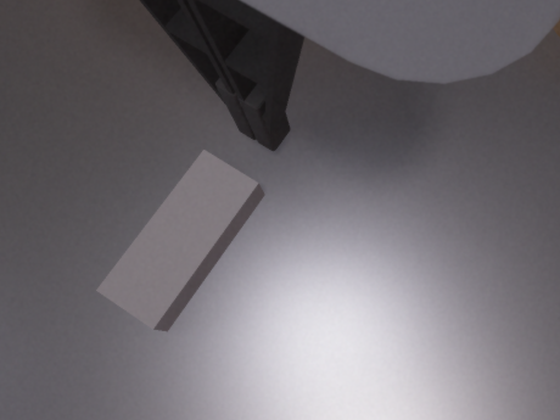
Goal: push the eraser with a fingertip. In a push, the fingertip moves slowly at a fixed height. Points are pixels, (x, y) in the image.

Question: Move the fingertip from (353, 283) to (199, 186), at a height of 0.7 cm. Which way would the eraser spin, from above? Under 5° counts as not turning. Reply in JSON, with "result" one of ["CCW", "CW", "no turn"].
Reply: {"result": "CCW"}
